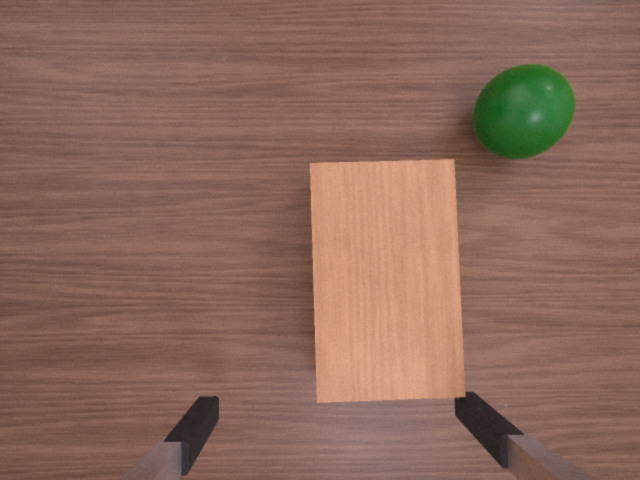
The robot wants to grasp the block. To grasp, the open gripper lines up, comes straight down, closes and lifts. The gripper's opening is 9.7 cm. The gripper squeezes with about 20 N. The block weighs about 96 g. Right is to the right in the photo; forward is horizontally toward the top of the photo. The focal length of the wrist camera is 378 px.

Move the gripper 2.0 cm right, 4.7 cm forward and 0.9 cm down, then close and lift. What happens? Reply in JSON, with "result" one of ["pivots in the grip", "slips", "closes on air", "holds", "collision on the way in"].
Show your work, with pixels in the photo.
Open fingertips: (272, 291) and (489, 289)
Their height above the table: 0.9 cm
Way in: clear.
The fingers overlap it by 2.1 cm from their tips.
Width at the pads: 5.7 cm
Once gripped, the pads press on it head-on.
Weight: about 96 g
Center of mass: (380, 276), 0.6 cm horizontally from the middle of where it's gripped
The pads can hold that.
Answer: {"result": "holds"}

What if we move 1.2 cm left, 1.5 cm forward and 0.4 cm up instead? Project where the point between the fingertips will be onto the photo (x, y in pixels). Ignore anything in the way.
(309, 372)
